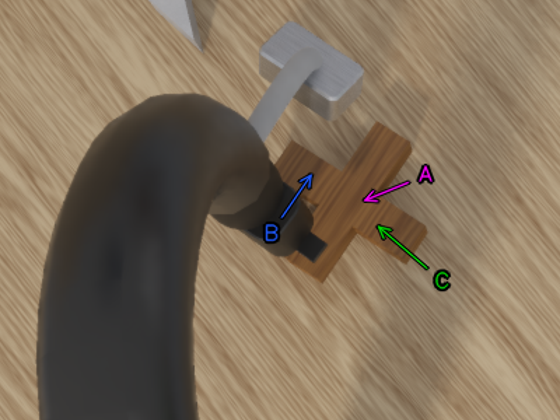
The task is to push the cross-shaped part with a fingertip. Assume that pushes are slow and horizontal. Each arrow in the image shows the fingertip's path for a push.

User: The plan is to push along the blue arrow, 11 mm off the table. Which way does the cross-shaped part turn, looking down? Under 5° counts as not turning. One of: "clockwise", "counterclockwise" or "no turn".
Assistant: clockwise
